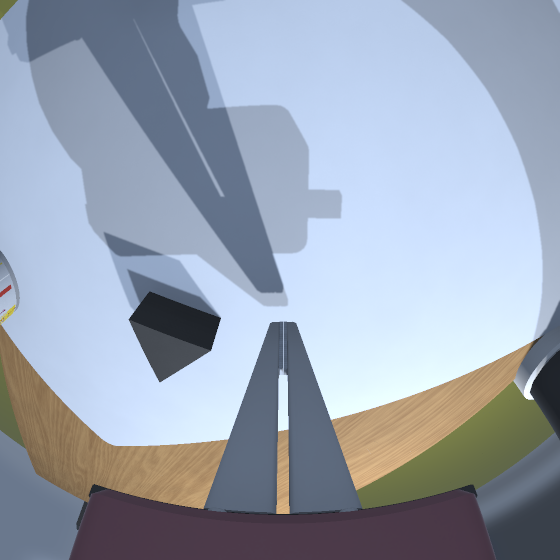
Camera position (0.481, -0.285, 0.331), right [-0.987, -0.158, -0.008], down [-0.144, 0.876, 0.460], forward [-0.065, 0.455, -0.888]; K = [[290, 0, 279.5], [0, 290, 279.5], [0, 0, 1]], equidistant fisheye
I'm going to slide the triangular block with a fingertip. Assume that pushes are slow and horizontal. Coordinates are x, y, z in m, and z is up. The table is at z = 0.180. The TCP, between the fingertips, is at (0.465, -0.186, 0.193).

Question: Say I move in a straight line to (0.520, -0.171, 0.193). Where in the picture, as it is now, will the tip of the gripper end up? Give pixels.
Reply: (190, 331)

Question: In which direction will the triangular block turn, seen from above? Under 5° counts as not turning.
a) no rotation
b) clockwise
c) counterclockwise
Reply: a
